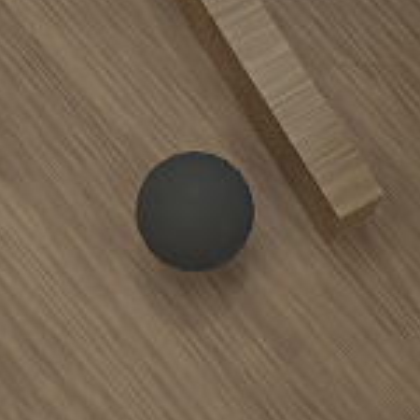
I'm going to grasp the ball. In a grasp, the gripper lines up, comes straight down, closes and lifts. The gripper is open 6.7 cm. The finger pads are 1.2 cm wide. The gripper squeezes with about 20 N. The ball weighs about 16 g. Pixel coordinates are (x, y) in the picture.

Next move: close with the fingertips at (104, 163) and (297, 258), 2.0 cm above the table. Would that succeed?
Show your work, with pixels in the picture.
Way in: clear.
The fingers overlap it by 1.7 cm from their tips.
Width at the pads: 3.5 cm
Once gripped, the pads press on it about 10° from head-on.
Weight: about 16 g
Center of mass: (195, 212), 0.1 cm horizontally from the middle of where it's gripped
The pads can hold that.
Answer: Yes.
